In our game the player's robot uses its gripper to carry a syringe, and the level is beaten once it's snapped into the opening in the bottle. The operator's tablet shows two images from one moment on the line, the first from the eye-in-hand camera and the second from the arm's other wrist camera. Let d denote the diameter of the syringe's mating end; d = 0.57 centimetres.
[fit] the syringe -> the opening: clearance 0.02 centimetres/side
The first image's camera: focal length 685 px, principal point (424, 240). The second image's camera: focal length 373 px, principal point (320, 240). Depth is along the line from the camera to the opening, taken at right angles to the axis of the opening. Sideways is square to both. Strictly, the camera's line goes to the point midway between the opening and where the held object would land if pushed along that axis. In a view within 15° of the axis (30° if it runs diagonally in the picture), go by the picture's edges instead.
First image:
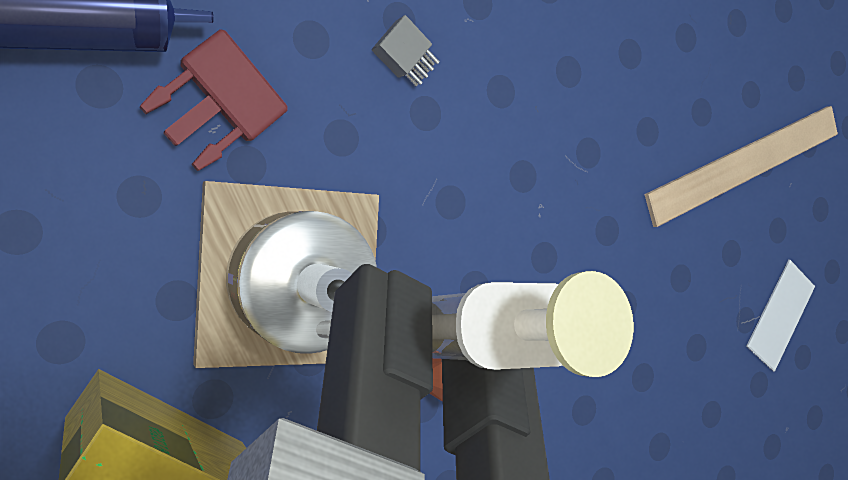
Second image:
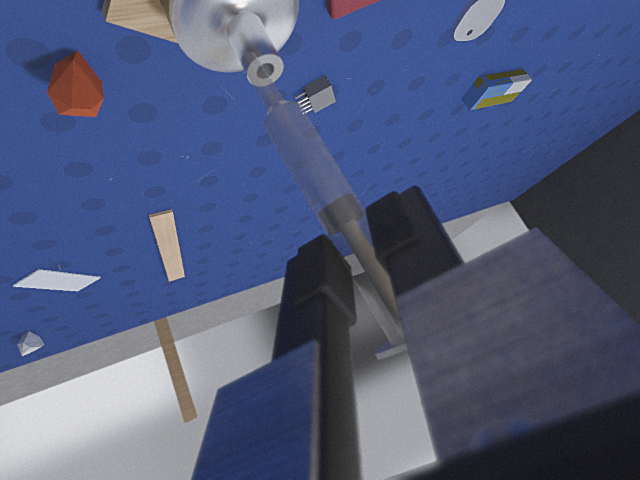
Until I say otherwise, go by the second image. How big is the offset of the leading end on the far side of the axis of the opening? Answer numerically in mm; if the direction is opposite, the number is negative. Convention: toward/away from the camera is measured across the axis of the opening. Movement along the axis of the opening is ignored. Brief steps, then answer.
The second image: leading end at (247, 58), opening at (265, 71)
The first image: leading end at (324, 329), opening at (337, 290)
Let g be the gap along the axis, d the offset away from the second image's camera, and s the offset to the right in the second image
s ≈ -3.0 mm
In the second image it looks -5.0 mm out along the axis: 0.74 g + 0.68 d + 0.01 s = -5.0
In the first image it looks 10.9 mm across the axis (down is positive): -0.92 d - 0.39 s = 10.9
Solving: g = 3.0 mm, d = -10.6 mm
So: -10.6
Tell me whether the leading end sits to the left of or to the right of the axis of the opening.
left
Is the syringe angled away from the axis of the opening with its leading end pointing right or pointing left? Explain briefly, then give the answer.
Leading end at (247, 58)
50 mm back along its center line: (336, 206)
If it were straight, that would be at (320, 205)
The difference has a component of 14.1 px right
At about 3.96 px/mm, that's 14.1 / 3.96 = 3.6 mm
Its tail end leans asin(3.6 / 50) = 4° that way, so its leading end points left
So: left
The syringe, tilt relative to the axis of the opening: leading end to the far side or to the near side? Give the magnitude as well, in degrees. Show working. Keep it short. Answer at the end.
If it were straight, the syringe would be seen about 45° from end-on
It's seen about 53° from end-on
Its tail end leans 53 - 45 = 8° to the far side, so its leading end points to the near side
So: near side, 8°
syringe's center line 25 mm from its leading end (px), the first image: (361, 328)
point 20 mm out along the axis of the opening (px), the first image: (364, 298)
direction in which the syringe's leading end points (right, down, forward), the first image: [-0.47, 0.12, 0.87]
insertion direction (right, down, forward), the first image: [-0.44, -0.03, 0.90]
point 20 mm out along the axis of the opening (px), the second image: (290, 120)
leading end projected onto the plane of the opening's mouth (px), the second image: (244, 51)
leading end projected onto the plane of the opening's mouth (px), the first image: (320, 327)
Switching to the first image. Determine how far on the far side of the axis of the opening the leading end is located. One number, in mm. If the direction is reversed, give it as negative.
-0.4
